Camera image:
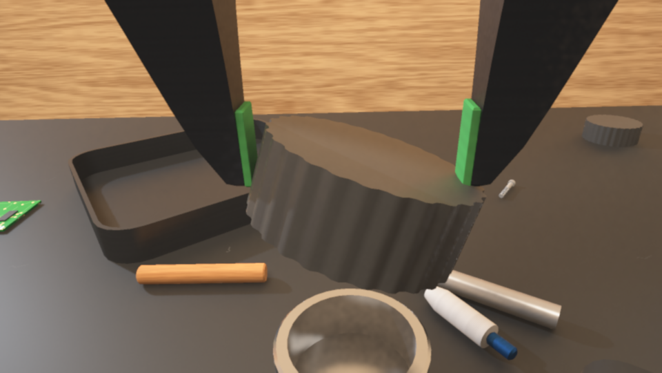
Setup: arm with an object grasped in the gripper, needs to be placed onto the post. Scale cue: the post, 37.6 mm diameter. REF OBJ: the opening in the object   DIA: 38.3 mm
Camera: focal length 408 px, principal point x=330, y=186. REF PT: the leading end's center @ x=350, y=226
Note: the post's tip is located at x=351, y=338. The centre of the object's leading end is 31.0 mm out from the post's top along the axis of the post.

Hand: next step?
Tilt the object's rear end 18° to the left and 6° toward the viewer, pivoting on its leading end. Then push it straight on.
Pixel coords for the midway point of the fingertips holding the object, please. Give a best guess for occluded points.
x=355, y=180
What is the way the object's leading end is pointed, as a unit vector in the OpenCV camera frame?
[-0.28, 0.90, 0.33]
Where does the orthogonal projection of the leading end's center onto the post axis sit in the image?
x=350, y=227
